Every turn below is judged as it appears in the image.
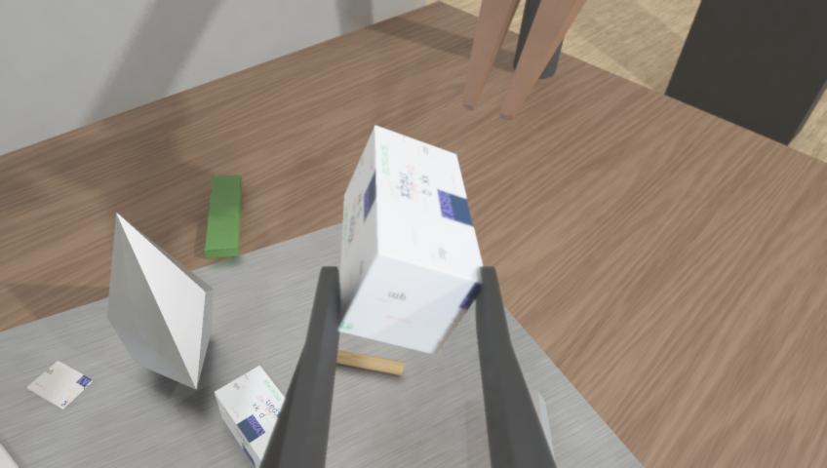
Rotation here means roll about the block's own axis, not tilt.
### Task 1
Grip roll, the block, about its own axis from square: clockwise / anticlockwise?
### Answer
Clockwise
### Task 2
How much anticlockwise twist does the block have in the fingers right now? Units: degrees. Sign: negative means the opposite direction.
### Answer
-23.5
